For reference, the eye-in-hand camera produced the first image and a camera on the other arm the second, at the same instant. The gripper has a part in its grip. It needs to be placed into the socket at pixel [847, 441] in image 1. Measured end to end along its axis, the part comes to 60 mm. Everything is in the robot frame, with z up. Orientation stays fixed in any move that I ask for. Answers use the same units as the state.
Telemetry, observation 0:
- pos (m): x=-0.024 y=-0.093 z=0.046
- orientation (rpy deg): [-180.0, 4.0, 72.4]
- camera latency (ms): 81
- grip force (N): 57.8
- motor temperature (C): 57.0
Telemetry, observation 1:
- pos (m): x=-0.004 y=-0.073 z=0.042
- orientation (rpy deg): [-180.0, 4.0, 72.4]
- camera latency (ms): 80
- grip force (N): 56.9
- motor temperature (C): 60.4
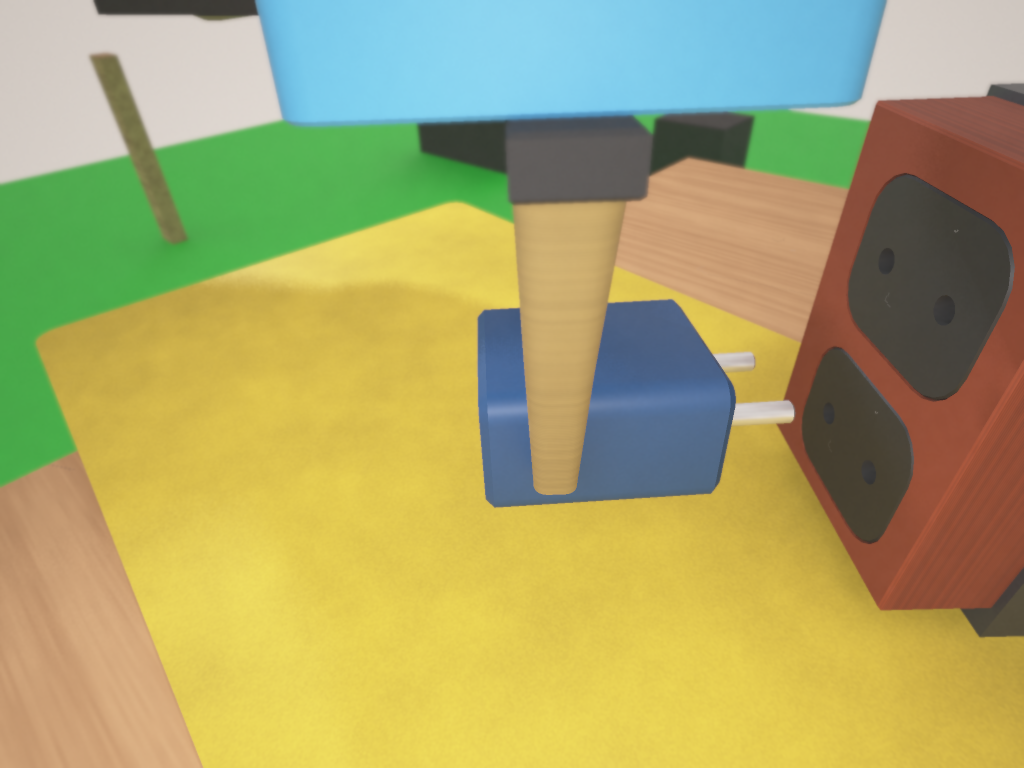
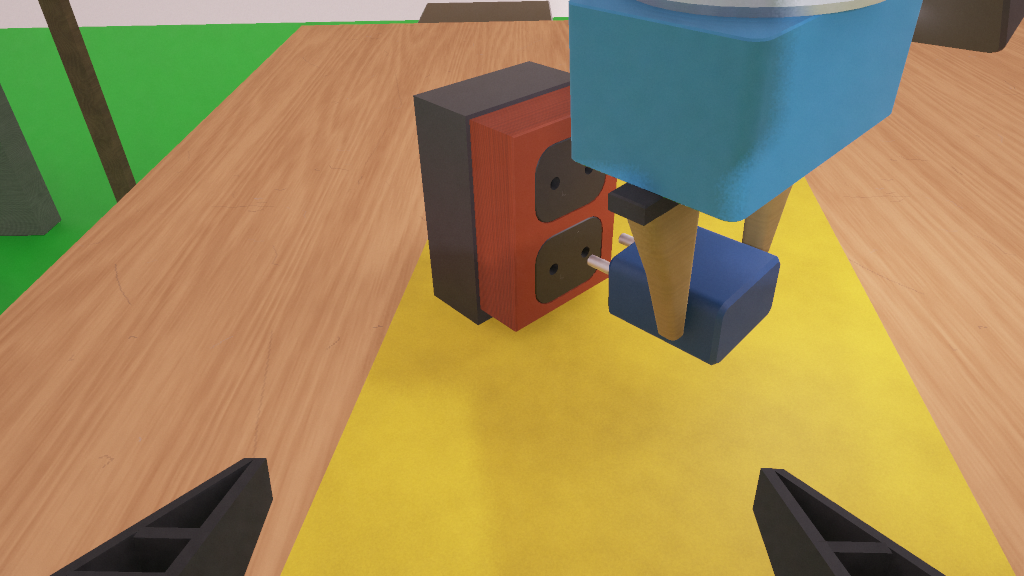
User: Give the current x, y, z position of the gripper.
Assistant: x=-0.004 y=-0.073 z=0.042
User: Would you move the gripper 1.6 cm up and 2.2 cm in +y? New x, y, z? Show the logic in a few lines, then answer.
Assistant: Now at x=-0.004 y=-0.073 z=0.042
Move by x=0.000 y=0.022 z=0.016
x: -0.004 + 0.000 = -0.004
y: -0.073 + 0.022 = -0.051
z: 0.042 + 0.016 = 0.058
=> x=-0.004 y=-0.051 z=0.058
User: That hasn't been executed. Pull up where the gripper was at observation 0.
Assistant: x=-0.024 y=-0.093 z=0.046
